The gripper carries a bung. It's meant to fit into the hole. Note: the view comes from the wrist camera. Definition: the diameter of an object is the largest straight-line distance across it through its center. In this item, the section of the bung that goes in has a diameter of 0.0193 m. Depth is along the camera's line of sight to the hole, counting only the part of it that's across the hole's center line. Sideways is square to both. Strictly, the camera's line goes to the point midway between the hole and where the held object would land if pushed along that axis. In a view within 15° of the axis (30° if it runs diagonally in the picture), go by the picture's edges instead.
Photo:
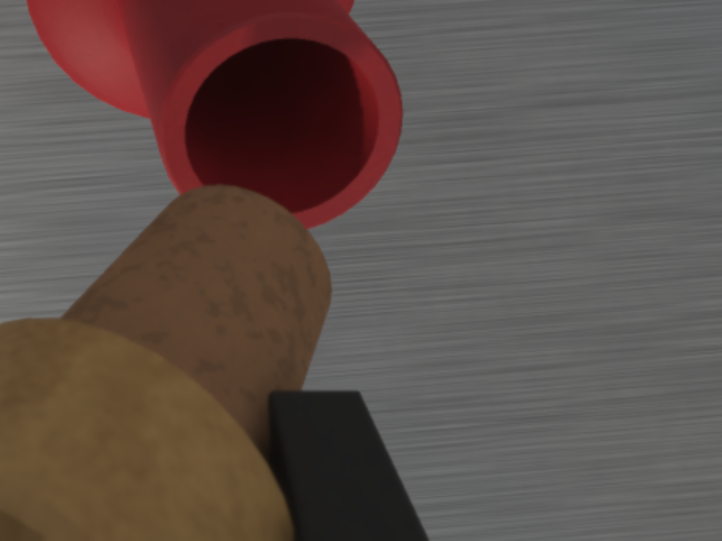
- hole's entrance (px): [282, 129]
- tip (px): [239, 268]
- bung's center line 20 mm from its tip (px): [147, 419]
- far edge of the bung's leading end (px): [267, 348]
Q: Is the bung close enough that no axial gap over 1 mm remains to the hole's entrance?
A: no
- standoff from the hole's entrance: 14 mm
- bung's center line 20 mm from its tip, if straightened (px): [298, 432]
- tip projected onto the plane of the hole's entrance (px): [210, 187]
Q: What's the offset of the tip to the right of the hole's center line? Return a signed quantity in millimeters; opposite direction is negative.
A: -9
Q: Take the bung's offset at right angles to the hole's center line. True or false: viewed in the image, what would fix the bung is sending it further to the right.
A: True
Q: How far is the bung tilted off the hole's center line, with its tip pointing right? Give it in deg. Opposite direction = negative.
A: 30
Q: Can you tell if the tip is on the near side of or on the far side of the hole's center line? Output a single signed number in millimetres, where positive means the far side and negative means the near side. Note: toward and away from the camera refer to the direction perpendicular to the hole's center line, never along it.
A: 3
